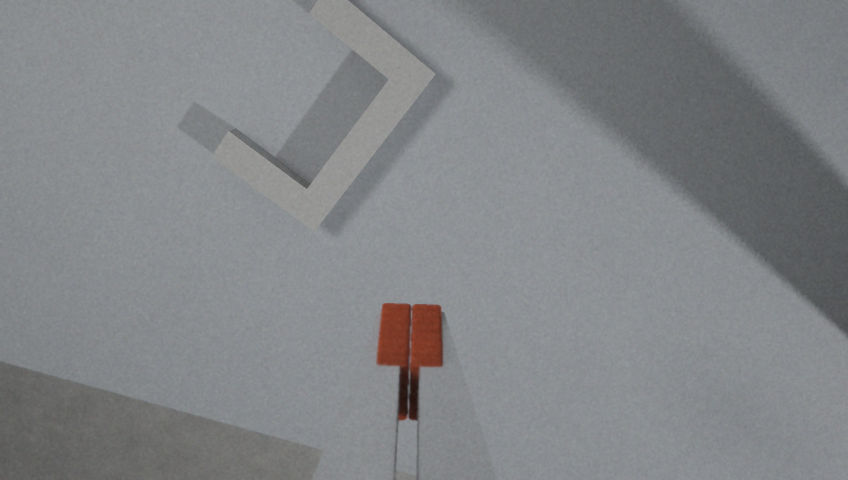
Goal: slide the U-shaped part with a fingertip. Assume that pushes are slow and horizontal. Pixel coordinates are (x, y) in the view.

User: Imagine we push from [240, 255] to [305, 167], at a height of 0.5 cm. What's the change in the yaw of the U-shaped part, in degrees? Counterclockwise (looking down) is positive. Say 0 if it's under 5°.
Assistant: 0
